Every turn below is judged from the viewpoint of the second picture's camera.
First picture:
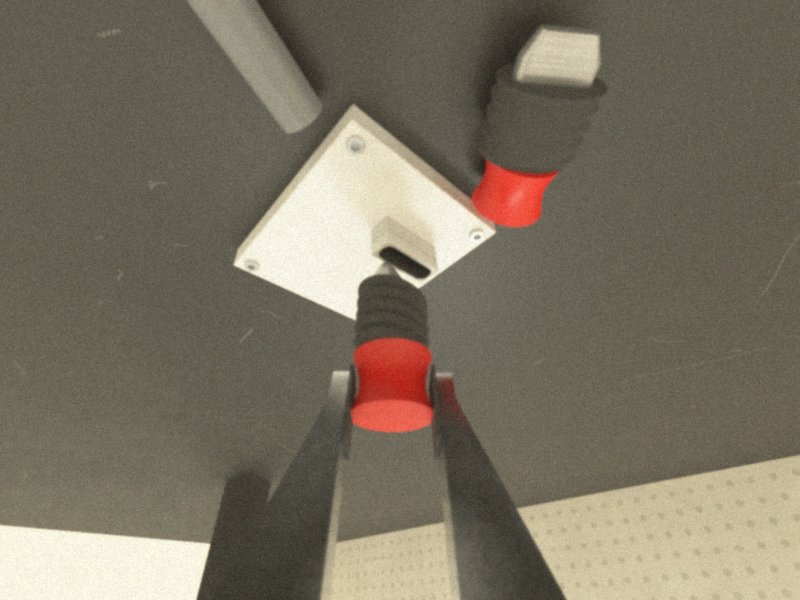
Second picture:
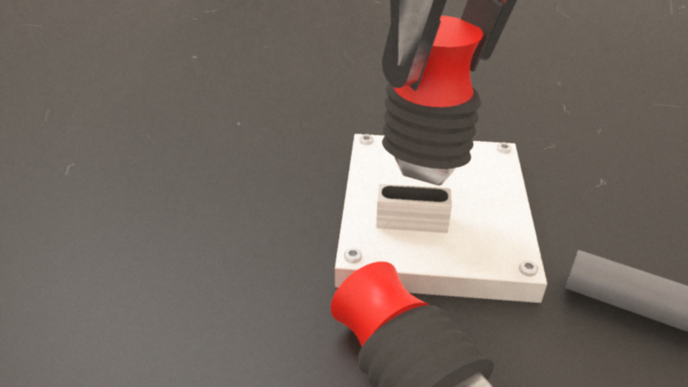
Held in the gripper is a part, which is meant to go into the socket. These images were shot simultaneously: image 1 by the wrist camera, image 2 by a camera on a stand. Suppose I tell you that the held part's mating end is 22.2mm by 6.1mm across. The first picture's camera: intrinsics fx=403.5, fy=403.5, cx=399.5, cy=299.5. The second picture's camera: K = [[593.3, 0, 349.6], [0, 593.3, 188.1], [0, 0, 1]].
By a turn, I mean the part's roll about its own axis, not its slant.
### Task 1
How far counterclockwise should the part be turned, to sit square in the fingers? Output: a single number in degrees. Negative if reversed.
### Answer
-29

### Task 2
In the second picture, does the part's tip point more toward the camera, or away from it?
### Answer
Away

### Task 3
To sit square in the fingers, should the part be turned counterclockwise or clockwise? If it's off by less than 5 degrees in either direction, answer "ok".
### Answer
Clockwise
